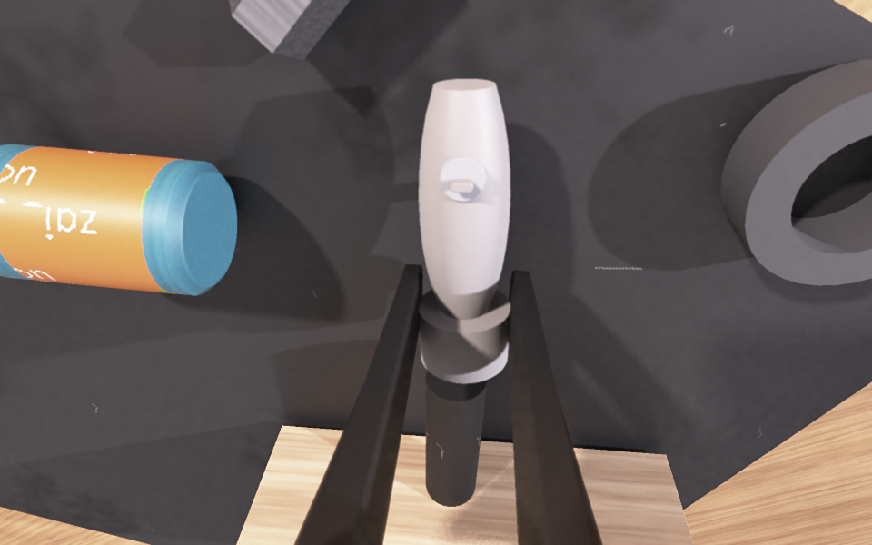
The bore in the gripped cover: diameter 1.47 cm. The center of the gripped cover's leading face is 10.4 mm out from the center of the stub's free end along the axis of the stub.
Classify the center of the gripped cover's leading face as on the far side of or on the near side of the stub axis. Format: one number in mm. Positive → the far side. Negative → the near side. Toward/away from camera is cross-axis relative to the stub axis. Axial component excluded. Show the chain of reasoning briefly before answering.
Leading end at [464, 355], stub at [456, 376]
Gap along the axis ≈ 10.4 mm
Pushed straight on, it lands at [462, 387]
Its miss has a component of 9.7 px to the near side
Scale that way ≈ 3.3 px/mm
Offset = 9.7 / 3.3 = 2.9 mm
=> -2.9
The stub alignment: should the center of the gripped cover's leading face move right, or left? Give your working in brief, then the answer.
Leading end at [464, 355], stub at [456, 376]
Gap along the axis ≈ 10.4 mm
Pushed straight on, it lands at [462, 387]
Its miss has a component of 6.2 px right
Scale that way ≈ 4.32 px/mm
Offset = 6.2 / 4.32 = 1.4 mm
=> Left
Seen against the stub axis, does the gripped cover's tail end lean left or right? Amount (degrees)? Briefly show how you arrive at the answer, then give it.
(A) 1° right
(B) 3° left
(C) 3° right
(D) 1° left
Leading end at [464, 355]
50 mm back along its center line: [464, 120]
If it were straight, that would be at [478, 131]
The difference has a component of 15.0 px left
At about 6.18 px/mm, that's 15.0 / 6.18 = 2.4 mm
Its tail end leans asin(2.4 / 50) = 3° that way, so its leading end points right
=> B
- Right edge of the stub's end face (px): [487, 379]
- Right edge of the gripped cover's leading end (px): [507, 356]
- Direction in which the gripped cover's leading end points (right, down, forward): [0.02, 0.85, 0.52]
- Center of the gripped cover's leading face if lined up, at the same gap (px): [458, 345]
